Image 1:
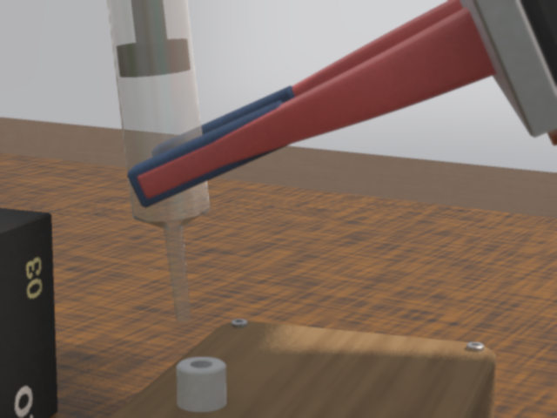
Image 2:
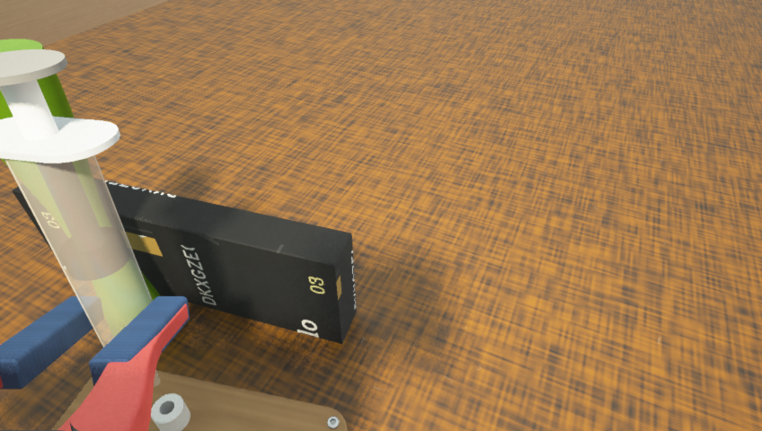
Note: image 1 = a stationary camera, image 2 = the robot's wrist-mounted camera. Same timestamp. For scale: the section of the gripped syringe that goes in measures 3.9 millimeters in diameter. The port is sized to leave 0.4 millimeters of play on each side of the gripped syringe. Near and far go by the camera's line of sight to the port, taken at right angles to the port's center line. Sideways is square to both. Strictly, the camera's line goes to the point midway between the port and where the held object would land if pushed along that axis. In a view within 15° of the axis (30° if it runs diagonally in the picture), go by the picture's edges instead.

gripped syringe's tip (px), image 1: [183, 320]
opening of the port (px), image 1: [201, 364]
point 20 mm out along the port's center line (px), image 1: [200, 271]
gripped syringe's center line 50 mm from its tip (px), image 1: [156, 79]
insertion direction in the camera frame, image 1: [-0.01, 0.98, 0.21]
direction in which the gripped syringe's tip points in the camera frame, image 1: [0.10, 0.98, 0.19]
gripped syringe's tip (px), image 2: [155, 382]
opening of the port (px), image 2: [166, 407]
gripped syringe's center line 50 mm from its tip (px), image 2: [101, 266]
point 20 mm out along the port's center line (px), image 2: [146, 375]
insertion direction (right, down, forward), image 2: [0.00, 0.75, 0.66]
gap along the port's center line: 10 mm
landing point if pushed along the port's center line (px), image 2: [164, 398]
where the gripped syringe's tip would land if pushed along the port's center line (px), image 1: [184, 366]

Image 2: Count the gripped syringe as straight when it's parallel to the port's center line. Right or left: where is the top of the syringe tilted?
right

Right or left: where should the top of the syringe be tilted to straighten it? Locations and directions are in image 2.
left

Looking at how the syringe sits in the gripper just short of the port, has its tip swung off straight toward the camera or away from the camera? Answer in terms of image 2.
Its tip has swung 4° toward the camera.

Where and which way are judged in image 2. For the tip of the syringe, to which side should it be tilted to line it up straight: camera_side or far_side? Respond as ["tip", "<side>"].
["tip", "far_side"]

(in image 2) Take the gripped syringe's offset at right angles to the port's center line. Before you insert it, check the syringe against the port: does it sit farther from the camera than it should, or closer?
Farther

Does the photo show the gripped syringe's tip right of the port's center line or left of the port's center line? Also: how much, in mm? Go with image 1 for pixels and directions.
left, 4 mm

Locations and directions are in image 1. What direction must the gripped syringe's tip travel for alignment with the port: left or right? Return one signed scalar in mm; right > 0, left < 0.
4
